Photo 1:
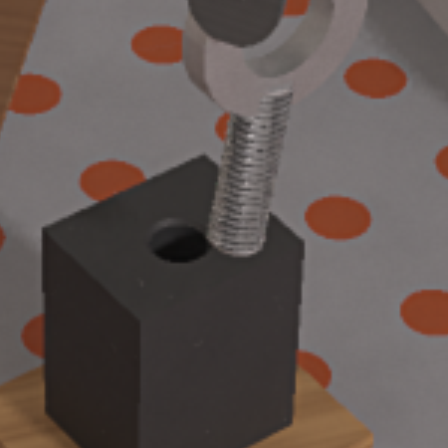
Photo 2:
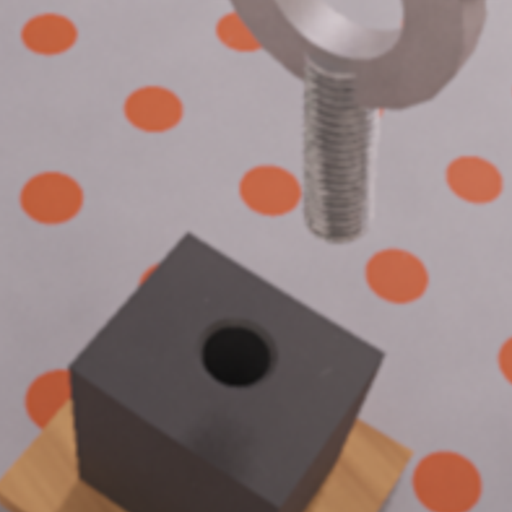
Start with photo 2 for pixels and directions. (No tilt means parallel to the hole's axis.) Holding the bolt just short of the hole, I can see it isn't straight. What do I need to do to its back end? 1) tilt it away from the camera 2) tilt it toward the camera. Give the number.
2

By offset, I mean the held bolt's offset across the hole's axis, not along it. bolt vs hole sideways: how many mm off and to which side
9.3 mm, right

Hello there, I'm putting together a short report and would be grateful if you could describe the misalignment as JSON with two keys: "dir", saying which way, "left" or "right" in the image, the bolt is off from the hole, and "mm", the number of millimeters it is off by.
{"dir": "right", "mm": 9.3}

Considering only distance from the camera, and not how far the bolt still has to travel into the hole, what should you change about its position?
Move it closer to the camera

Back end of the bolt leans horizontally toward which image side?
Left

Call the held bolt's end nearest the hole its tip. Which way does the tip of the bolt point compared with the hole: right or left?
Right
